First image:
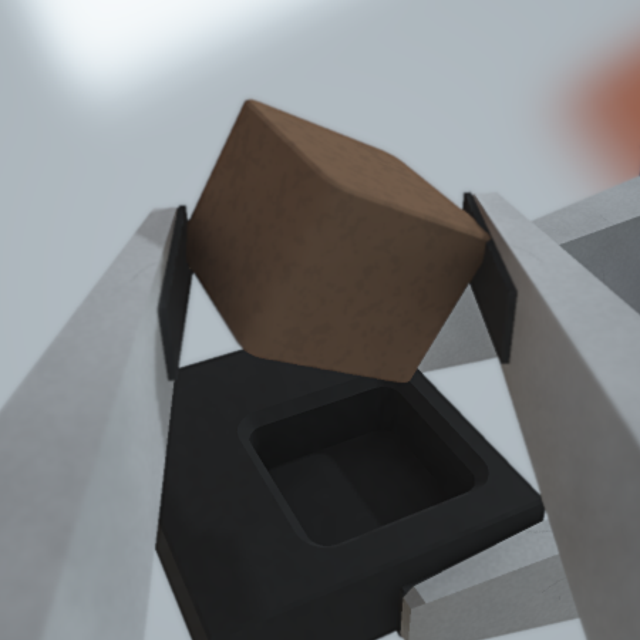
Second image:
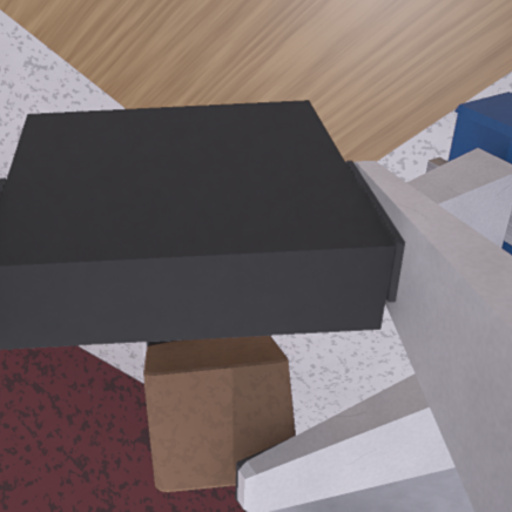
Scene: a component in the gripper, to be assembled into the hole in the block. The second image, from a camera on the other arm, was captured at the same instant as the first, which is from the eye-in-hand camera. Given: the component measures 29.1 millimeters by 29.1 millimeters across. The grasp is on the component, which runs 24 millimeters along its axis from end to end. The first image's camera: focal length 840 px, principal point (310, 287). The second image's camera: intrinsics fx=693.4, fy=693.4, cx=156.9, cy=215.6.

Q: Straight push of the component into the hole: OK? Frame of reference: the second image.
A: No. Swing the component's tail end 6 degrees left and 30 degrees away from the camera, pivoting on its leading end. Shift the component 0.8 mm right and 11.0 mm toward the camera. Then slide it straight in.

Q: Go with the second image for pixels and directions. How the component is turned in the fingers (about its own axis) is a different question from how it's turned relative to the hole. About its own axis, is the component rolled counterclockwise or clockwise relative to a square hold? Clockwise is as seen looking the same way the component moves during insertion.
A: counterclockwise

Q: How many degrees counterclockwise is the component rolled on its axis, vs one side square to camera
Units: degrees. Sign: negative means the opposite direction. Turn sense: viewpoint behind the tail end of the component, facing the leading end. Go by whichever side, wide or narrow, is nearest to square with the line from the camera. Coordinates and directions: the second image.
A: -3
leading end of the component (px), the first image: (291, 312)
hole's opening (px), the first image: (358, 448)
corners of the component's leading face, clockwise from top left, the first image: (174, 242), (325, 281), (412, 384), (244, 355)
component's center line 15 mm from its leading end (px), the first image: (339, 222)
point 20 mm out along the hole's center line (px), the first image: (358, 352)
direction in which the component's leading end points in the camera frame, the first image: [-0.45, 0.83, 0.33]
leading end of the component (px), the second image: (211, 350)
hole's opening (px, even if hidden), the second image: (216, 262)
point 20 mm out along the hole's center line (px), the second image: (215, 346)
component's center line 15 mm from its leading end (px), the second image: (218, 419)
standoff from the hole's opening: 31.1 mm
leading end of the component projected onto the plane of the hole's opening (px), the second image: (212, 229)
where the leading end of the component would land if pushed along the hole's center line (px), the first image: (299, 471)
